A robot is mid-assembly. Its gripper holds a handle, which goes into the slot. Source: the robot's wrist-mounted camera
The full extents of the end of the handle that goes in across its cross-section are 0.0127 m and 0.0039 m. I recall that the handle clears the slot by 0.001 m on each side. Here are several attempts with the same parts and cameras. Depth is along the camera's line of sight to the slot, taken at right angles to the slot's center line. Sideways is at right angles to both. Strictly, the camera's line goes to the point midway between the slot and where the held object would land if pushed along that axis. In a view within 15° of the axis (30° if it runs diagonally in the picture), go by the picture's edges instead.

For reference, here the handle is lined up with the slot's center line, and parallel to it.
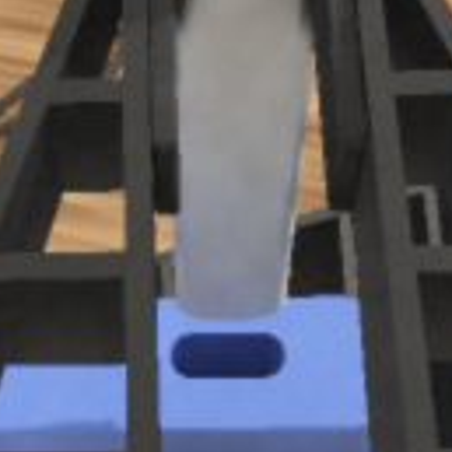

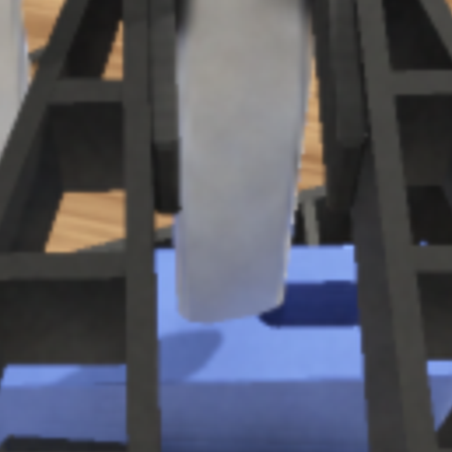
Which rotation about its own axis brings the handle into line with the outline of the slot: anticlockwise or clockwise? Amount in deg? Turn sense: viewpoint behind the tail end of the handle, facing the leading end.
6.6° clockwise
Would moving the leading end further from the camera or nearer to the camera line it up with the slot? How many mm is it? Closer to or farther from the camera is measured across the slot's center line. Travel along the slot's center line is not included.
6.1 mm further
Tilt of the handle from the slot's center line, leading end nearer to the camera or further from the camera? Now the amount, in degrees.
4.4° further
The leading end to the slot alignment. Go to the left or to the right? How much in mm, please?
9.1 mm right
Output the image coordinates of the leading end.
(229, 310)
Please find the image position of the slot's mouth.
(313, 304)
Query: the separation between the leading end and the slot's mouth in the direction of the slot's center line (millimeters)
3.9

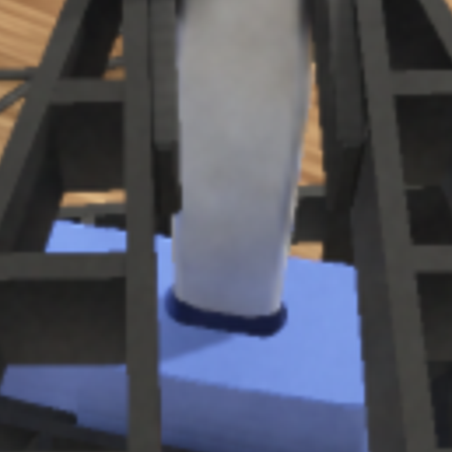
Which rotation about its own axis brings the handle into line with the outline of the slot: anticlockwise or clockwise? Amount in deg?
0.0°
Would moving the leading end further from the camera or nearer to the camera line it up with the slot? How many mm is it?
0.2 mm nearer
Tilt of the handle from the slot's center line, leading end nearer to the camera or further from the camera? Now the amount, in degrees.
0.3° further
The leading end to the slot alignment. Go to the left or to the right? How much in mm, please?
0.1 mm left
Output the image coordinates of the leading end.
(226, 303)
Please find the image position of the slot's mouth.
(225, 307)
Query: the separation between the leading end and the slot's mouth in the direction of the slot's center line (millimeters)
0.6
